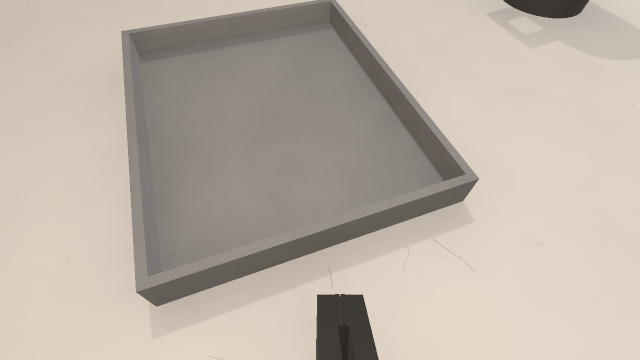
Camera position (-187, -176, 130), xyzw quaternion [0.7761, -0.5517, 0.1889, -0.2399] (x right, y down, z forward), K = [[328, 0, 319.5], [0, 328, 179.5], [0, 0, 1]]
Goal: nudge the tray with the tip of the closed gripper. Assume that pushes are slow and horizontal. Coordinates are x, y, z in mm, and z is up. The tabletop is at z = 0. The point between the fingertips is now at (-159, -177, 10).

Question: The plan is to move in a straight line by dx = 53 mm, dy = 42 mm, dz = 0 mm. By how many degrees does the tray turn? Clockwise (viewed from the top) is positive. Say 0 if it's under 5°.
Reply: 0

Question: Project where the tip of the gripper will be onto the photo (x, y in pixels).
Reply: (284, 171)

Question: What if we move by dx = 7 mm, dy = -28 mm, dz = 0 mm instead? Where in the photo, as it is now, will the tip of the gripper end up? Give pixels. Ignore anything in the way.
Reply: (422, 326)
